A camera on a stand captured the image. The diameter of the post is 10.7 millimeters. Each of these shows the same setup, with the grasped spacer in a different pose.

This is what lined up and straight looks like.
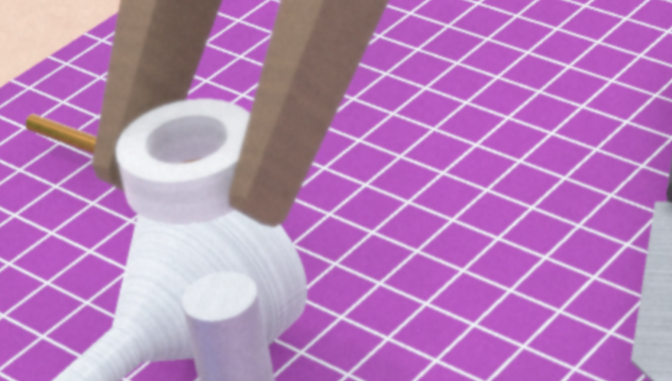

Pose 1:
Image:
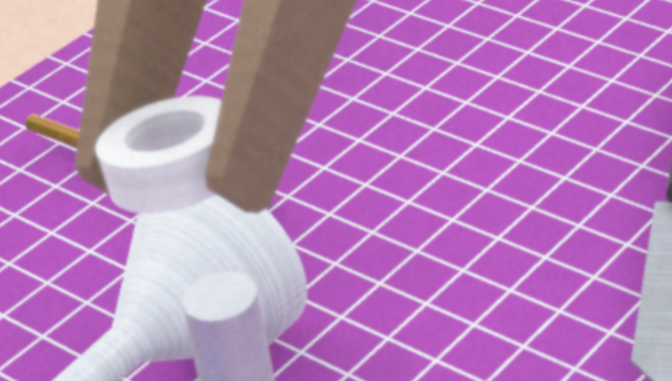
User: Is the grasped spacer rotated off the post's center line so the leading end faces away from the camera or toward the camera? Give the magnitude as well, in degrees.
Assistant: toward, 8.0 degrees
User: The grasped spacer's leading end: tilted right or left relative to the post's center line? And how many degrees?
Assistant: right, 4.2 degrees
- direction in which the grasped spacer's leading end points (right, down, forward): [0.19, 0.88, 0.43]

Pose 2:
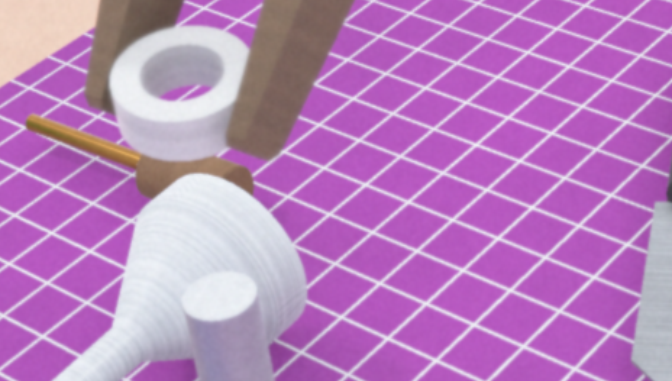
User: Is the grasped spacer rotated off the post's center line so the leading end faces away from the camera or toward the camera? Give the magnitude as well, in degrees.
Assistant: away, 8.8 degrees
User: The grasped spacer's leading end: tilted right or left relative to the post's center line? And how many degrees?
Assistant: left, 0.7 degrees
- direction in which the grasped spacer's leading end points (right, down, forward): [0.03, 0.76, 0.65]

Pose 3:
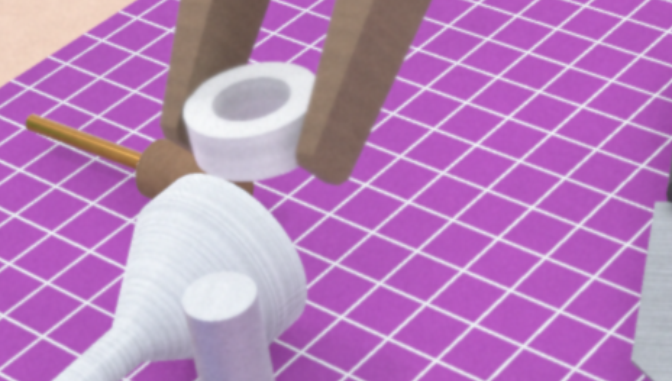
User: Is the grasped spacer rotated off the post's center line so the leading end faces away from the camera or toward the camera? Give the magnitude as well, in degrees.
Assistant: toward, 2.6 degrees
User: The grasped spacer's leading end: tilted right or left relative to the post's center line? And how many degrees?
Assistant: right, 3.1 degrees
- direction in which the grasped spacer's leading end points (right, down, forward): [0.15, 0.85, 0.50]

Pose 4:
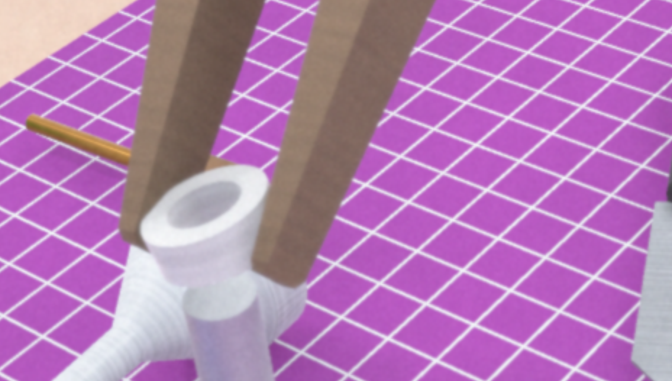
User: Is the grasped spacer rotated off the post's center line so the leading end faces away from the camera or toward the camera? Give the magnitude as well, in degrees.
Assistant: toward, 8.5 degrees
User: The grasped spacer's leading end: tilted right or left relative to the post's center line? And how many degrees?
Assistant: right, 12.1 degrees
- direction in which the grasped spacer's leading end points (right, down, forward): [0.32, 0.84, 0.43]

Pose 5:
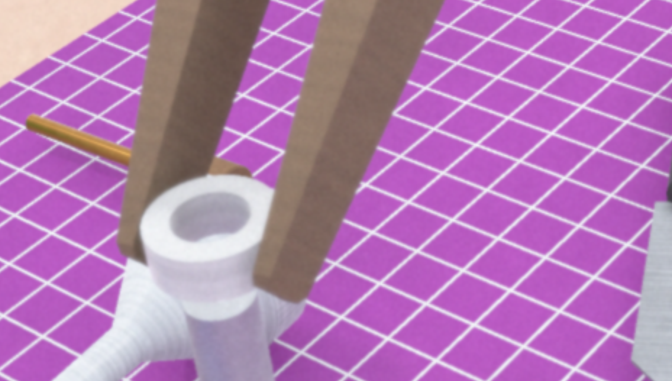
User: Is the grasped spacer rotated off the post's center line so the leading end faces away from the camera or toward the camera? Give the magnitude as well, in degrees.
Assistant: 0.0 degrees
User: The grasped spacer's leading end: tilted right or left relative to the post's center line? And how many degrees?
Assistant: 0.0 degrees
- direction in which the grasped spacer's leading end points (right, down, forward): [0.09, 0.84, 0.54]

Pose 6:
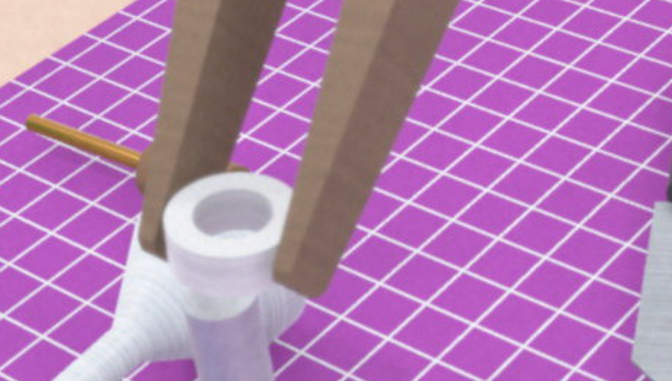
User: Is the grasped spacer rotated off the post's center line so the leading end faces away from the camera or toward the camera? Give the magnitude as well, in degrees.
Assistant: away, 1.4 degrees
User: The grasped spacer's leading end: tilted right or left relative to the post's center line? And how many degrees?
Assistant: left, 4.7 degrees
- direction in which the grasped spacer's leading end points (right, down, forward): [0.00, 0.84, 0.54]

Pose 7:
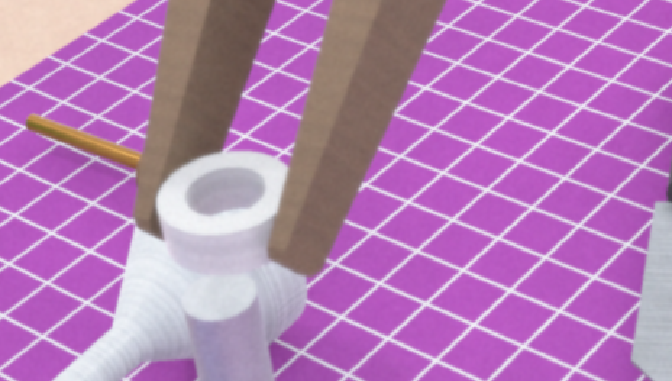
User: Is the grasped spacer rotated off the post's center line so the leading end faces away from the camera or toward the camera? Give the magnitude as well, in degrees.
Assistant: 0.0 degrees
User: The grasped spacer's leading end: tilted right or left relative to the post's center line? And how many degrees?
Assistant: 0.0 degrees
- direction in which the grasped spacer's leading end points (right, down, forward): [0.09, 0.84, 0.54]
